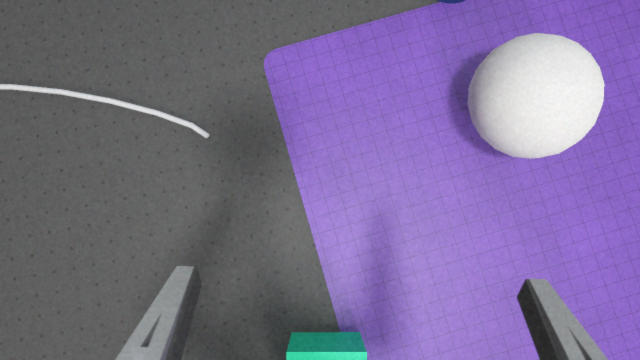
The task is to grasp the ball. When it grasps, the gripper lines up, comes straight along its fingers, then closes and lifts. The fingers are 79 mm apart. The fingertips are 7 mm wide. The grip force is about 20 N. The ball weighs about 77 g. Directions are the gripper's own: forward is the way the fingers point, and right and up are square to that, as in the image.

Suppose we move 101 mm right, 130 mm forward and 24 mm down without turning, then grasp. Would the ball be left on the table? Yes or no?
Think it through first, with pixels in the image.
Open fingertips: (467, 105) and (624, 110)
Their height above the table: 36 mm
Way in: clear.
The fingers overlap it by 23 mm from their tips.
Width at the pads: 59 mm
Once gripped, the pads press on it about 15° from head-on.
Weight: about 77 g
Center of mass: (531, 97)
The pads can hold that.
Answer: No
